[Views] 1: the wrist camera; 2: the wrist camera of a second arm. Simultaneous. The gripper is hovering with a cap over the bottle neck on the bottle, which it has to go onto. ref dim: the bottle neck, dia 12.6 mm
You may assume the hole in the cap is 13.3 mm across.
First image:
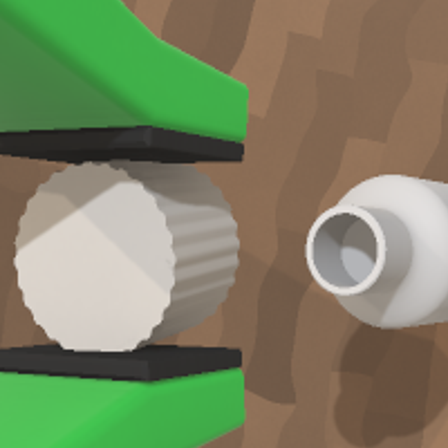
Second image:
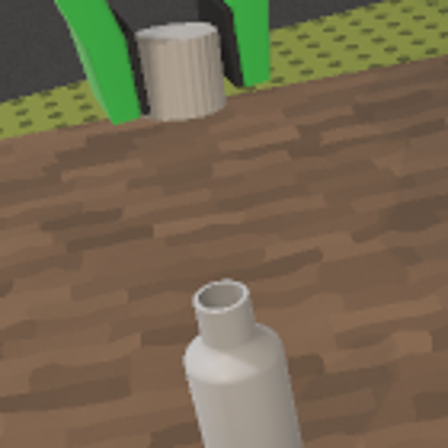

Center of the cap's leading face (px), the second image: (182, 108)
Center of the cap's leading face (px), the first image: (163, 245)
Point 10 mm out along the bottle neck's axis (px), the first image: (312, 249)
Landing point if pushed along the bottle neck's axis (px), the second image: (220, 295)

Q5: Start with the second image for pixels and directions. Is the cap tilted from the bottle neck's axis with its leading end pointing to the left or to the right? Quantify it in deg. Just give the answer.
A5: Left, 4°

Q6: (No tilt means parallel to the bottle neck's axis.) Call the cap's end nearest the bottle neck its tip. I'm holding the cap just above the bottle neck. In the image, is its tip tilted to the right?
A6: No
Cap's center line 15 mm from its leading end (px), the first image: (95, 260)
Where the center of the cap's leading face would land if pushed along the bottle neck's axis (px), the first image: (344, 250)
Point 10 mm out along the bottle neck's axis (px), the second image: (212, 257)
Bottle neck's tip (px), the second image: (220, 295)
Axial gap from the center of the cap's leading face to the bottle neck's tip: 46.1 mm

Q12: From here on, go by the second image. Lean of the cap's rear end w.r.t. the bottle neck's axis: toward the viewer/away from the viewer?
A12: Away

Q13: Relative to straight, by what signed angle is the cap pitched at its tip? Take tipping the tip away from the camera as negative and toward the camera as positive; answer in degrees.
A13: +9°
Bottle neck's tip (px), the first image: (344, 250)
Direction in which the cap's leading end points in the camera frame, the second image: [0.07, 0.96, 0.27]

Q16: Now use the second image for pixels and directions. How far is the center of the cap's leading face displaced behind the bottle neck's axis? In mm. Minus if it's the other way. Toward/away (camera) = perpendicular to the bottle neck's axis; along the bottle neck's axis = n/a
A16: 0.1

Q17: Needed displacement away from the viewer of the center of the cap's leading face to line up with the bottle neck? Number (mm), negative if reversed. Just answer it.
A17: -0.1
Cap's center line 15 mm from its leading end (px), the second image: (174, 36)

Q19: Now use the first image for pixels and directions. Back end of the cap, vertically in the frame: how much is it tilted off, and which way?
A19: 6°, down
